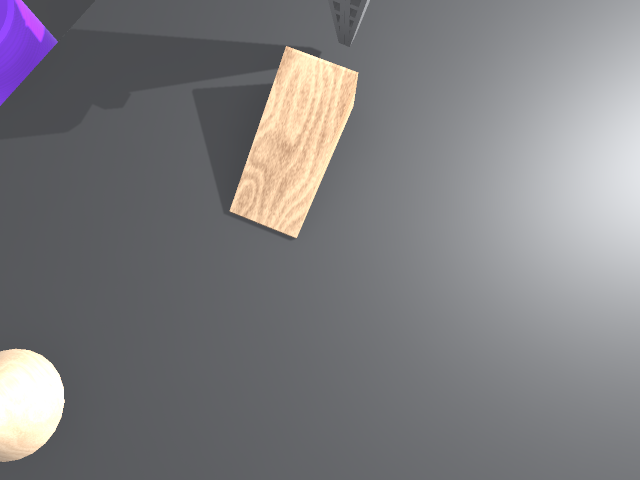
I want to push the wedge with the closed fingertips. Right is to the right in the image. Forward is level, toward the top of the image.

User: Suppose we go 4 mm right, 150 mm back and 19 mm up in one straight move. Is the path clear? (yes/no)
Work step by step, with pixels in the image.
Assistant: Path of the gripper's tip: [346, 39] to [357, 233]
Height above the table: 18 mm to 37 mm
After 34 mm, a finger hits the wedge at [355, 72].
Answer: no
